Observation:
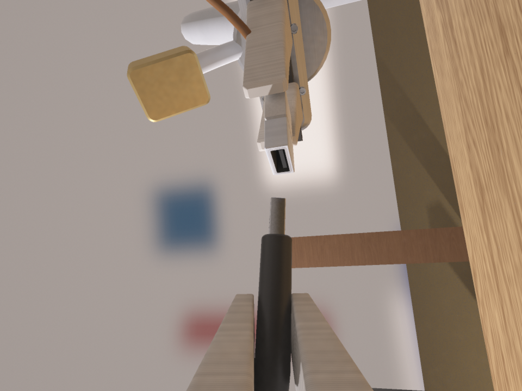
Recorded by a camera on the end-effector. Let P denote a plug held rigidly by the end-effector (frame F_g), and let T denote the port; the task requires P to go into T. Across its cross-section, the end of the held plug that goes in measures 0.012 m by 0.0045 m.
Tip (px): (277, 205)
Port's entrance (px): (280, 161)
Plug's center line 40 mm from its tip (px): (272, 347)
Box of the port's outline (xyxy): [270, 148, 290, 172]
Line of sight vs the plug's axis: 67 degrees
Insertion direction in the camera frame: [0.01, -0.84, 0.54]

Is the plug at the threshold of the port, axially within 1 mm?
No
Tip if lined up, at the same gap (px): (282, 204)
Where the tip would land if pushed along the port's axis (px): (276, 162)

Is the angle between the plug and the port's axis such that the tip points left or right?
Right

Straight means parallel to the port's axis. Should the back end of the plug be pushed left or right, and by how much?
Right, 3°

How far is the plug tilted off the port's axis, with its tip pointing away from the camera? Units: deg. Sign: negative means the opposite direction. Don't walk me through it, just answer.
-8

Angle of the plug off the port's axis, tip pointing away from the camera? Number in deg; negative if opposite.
-8

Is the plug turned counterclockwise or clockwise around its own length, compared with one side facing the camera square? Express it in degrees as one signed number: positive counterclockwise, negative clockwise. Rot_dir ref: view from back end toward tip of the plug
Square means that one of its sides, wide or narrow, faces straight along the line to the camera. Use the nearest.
-2

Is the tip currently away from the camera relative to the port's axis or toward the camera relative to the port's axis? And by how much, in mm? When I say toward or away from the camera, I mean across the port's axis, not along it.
Away, 0.5 mm

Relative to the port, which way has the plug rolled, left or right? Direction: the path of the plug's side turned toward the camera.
Right

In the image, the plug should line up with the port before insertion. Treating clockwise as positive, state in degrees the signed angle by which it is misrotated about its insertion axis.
+13°
